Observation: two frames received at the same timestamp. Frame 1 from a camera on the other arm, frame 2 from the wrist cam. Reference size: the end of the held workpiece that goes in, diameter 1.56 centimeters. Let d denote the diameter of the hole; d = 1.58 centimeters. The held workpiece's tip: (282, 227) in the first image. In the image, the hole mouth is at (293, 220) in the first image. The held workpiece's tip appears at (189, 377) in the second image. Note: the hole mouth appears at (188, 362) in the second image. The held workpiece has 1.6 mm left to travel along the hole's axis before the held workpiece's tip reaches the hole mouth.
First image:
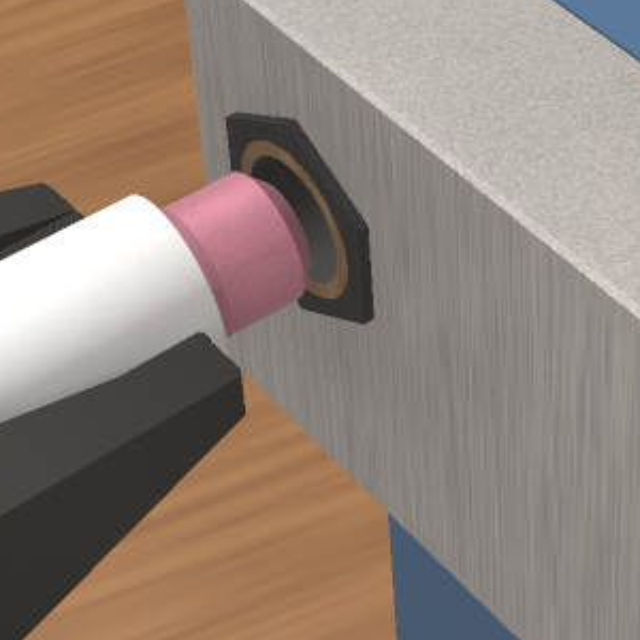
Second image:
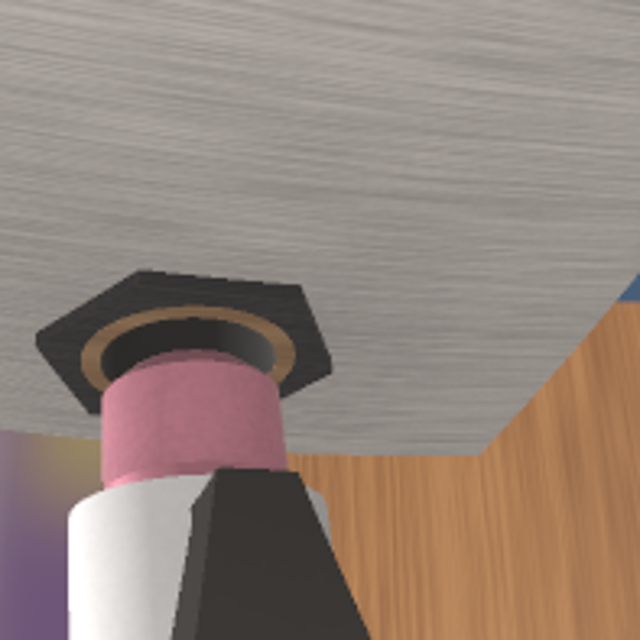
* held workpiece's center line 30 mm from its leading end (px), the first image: (45, 351)
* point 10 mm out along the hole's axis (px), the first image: (219, 261)
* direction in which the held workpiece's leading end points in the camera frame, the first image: [0.84, -0.42, 0.34]
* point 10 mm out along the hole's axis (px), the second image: (192, 458)
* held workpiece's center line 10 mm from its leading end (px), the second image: (195, 477)
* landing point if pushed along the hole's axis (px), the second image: (189, 362)
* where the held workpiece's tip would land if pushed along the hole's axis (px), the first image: (294, 220)

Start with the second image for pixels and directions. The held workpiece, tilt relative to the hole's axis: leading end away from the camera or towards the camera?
towards

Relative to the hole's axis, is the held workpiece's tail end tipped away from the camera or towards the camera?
away

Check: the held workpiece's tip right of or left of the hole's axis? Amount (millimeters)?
right, 0.1 mm
